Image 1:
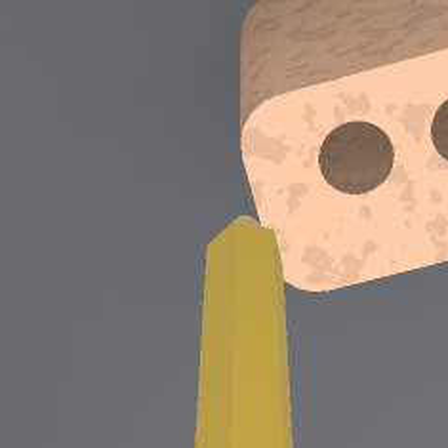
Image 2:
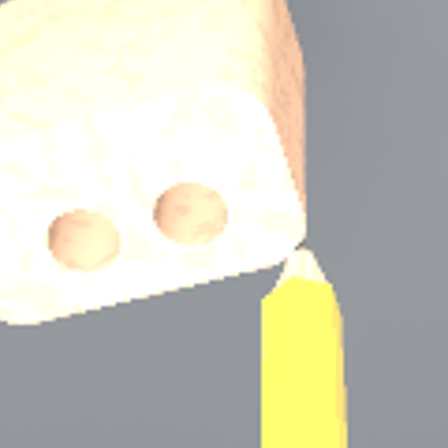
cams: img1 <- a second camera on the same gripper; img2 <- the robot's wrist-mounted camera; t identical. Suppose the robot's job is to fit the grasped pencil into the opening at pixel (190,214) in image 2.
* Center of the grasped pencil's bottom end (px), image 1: [245, 217]
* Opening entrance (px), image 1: [356, 158]
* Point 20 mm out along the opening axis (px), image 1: [368, 226]
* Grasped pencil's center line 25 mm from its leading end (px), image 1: [244, 309]
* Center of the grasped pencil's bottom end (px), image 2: [301, 243]
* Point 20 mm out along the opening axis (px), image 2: [179, 316]
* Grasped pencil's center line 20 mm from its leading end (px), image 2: [303, 361]
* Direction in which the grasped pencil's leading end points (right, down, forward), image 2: [-0.03, -0.54, 0.84]
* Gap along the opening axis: 10.5 mm
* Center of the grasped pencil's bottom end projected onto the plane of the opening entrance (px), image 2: [300, 192]
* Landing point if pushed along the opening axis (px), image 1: [244, 181]

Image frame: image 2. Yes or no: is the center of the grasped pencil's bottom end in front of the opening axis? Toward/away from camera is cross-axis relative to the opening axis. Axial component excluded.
Yes

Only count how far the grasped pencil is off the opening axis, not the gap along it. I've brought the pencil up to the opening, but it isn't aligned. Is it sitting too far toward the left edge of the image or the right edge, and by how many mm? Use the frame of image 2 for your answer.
The right edge, 12.4 mm

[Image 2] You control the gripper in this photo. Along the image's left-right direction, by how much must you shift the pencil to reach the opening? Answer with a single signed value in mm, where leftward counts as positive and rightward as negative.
+12.4 mm

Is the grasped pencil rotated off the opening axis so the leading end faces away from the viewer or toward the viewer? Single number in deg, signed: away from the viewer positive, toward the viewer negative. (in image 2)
-2

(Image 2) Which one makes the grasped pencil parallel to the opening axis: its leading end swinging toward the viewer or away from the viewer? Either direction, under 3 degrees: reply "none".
none

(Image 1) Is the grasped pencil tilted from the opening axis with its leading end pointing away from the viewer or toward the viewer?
Away

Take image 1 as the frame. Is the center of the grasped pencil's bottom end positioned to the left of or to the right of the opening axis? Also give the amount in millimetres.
12.8 mm left
